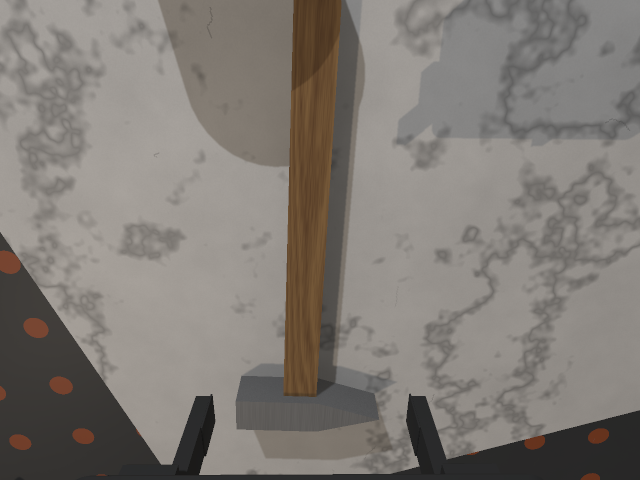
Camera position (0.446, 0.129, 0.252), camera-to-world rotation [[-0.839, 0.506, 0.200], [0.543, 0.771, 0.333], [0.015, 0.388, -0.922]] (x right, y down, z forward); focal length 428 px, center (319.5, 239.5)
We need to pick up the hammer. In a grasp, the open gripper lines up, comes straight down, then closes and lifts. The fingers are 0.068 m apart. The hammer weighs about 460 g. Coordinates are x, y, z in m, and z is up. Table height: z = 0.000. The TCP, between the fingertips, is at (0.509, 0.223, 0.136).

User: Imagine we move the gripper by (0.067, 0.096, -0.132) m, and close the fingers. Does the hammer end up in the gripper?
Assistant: No

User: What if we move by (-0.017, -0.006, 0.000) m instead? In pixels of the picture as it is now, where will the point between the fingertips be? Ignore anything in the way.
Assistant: (342, 375)

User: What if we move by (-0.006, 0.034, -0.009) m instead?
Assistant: (370, 439)

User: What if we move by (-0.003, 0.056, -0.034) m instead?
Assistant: (382, 427)

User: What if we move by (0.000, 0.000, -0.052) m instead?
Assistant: (311, 324)
